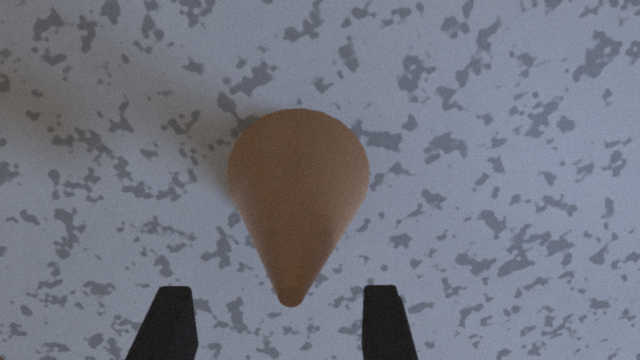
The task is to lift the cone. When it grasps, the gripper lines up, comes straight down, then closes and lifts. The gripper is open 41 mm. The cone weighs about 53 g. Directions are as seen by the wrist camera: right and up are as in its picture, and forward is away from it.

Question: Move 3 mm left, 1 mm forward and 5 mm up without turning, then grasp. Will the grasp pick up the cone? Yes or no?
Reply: Yes
